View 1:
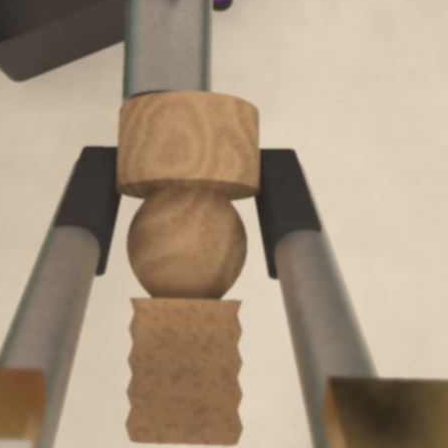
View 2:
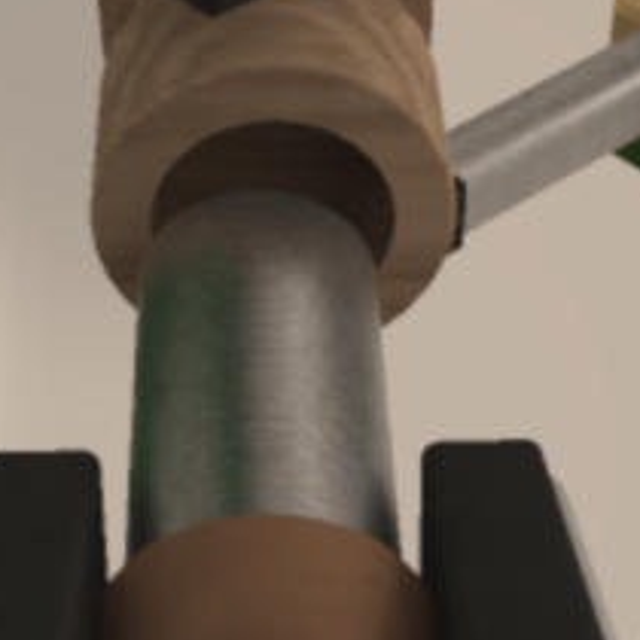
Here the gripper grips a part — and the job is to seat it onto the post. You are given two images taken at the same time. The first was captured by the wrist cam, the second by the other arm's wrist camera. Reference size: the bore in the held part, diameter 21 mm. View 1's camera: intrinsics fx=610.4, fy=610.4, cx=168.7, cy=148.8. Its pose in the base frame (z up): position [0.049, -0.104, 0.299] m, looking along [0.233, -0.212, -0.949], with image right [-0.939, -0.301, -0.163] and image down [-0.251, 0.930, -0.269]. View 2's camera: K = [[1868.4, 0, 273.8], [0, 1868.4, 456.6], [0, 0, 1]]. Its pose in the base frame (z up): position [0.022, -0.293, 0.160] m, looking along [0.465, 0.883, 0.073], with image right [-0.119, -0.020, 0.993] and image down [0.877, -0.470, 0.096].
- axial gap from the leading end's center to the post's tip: 2 mm
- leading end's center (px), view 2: [273, 223]
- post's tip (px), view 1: [166, 104]
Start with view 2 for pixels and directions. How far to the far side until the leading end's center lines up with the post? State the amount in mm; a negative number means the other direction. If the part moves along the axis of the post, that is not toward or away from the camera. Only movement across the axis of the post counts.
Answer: 5
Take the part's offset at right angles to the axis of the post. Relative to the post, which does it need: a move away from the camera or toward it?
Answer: away
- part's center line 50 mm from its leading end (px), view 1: [185, 345]
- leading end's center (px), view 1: [188, 113]
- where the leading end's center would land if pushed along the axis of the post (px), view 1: [189, 103]
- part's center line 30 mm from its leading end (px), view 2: [267, 35]
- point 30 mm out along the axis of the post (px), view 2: [253, 93]
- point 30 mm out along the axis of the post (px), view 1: [163, 236]
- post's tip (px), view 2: [257, 287]
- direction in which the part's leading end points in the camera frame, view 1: [0.02, -0.97, 0.24]
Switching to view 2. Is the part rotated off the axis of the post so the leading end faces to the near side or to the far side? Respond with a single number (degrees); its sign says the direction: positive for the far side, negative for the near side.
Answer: 0
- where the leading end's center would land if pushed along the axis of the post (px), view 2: [273, 240]
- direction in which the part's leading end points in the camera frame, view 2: [0.02, 0.70, -0.71]
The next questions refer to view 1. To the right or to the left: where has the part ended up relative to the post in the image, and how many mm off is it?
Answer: To the right, 5 mm
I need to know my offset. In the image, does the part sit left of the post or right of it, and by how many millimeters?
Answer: Right of it, 5 mm
